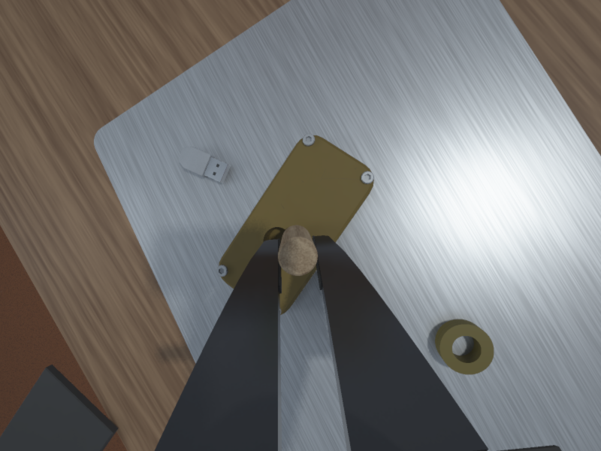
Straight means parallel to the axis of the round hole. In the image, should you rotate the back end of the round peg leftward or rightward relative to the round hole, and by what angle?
Leftward, 11°

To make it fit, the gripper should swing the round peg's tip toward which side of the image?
Right

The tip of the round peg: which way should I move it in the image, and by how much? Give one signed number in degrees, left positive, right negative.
-11°

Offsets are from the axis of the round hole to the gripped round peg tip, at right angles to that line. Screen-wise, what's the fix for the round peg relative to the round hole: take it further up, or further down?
Take it further down on the screen.

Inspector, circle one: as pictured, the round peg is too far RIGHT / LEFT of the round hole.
Right

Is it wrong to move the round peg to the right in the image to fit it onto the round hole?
Yes

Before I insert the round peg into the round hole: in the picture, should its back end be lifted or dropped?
Lifted

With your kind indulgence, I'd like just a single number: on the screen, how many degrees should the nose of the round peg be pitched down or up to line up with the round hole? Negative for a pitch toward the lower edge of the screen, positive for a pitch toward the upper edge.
-7°

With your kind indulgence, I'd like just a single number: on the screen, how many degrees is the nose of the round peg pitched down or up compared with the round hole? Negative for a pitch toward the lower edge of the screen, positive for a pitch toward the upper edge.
+7°
